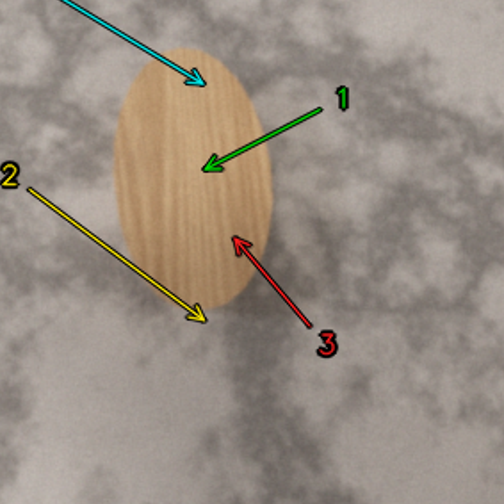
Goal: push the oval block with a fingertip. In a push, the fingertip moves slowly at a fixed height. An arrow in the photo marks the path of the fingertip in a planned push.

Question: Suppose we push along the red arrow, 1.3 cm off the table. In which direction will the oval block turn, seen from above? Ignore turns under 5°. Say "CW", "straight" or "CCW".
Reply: straight
